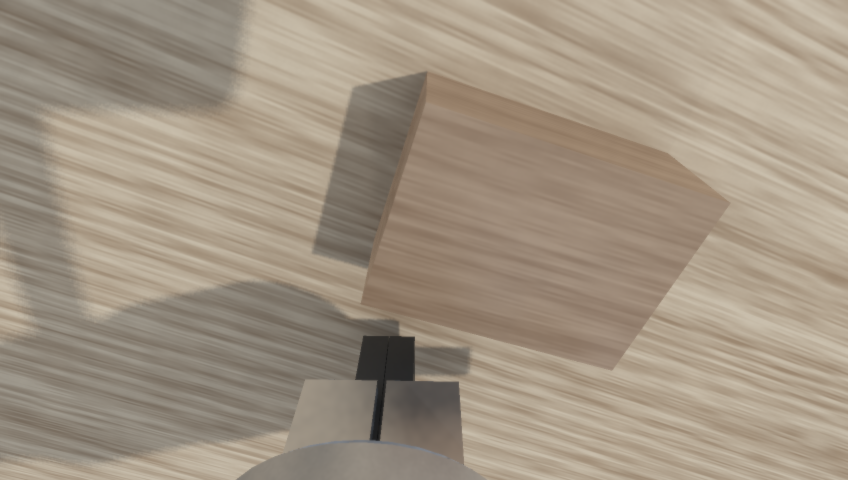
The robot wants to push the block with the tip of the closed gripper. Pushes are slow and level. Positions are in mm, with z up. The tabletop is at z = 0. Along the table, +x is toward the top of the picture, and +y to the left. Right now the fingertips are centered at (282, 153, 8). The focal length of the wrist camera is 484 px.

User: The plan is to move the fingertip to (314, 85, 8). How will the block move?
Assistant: It slides, and turns counterclockwise by about 35° (seen from above).
